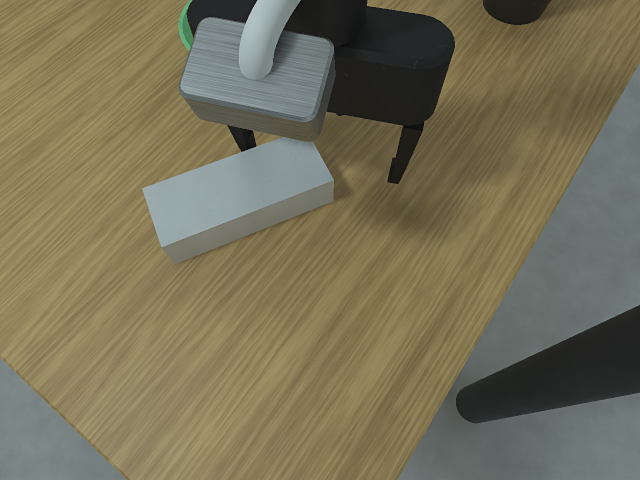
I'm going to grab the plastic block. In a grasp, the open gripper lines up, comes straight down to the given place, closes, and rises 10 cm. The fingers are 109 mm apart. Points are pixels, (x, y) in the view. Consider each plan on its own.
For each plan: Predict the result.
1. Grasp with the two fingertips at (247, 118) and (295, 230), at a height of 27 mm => It's held firmly, and lifts cleanly.
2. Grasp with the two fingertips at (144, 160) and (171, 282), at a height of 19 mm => It's held firmly, and lifts cleanly.
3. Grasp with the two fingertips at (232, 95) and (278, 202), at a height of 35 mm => The fingers miss it, and close on air.
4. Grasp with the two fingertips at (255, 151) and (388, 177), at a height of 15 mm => It slips out as the fingers close.
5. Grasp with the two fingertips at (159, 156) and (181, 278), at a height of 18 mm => It's held firmly, and lifts cleanly.
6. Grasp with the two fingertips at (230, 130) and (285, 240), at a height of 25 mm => It's held firmly, and lifts cleanly.
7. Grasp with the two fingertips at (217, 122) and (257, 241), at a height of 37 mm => The fingers miss it, and close on air.
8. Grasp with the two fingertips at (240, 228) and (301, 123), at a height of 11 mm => A finger hits the plastic block on the way in.
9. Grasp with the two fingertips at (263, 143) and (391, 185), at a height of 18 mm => It slips out as the fingers close.
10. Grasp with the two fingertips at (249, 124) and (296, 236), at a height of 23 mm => It's held firmly, and lifts cleanly.
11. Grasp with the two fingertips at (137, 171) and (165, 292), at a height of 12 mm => A finger catches its edge, and pushes it aside.
